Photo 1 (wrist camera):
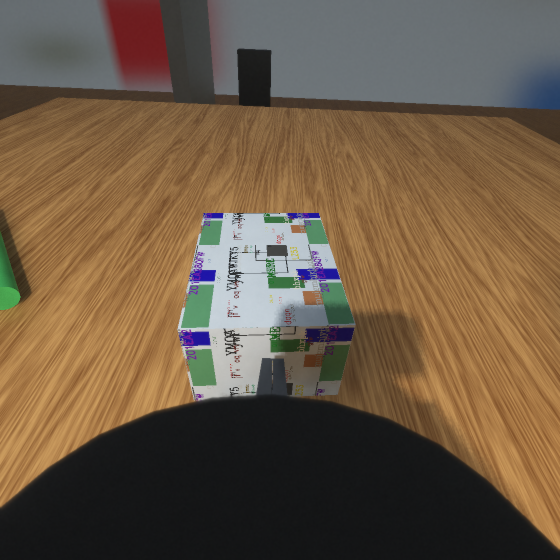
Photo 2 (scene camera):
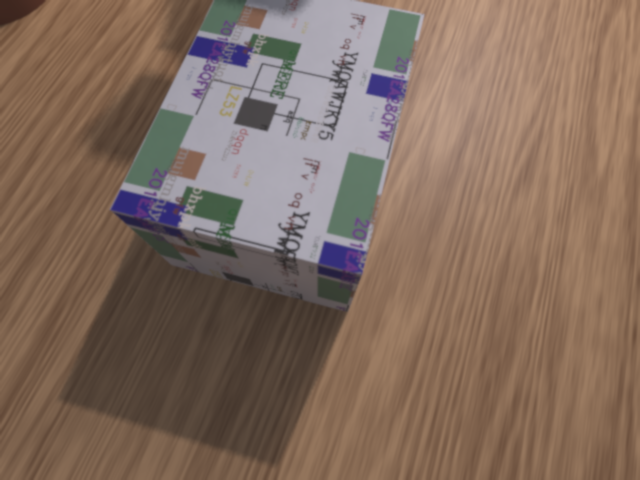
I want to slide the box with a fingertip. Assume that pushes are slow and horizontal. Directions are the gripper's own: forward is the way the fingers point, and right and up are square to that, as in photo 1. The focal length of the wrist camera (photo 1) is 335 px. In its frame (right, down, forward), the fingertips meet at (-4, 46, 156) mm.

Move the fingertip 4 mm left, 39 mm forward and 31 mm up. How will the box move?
It slides along with almost no turn.

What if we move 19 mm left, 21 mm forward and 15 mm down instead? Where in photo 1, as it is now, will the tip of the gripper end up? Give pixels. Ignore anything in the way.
(236, 394)

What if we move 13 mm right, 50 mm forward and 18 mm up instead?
(294, 325)
